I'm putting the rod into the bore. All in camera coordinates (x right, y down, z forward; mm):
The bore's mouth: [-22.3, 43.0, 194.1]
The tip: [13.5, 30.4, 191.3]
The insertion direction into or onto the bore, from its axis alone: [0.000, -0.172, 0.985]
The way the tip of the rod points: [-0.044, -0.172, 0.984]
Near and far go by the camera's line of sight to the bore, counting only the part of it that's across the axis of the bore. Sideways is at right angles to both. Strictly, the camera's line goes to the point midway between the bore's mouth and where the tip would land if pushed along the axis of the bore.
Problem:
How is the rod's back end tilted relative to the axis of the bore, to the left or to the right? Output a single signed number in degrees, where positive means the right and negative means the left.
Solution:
3

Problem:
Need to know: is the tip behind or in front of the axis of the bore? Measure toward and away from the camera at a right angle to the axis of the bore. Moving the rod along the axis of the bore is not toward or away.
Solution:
in front

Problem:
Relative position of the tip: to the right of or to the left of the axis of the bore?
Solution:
right
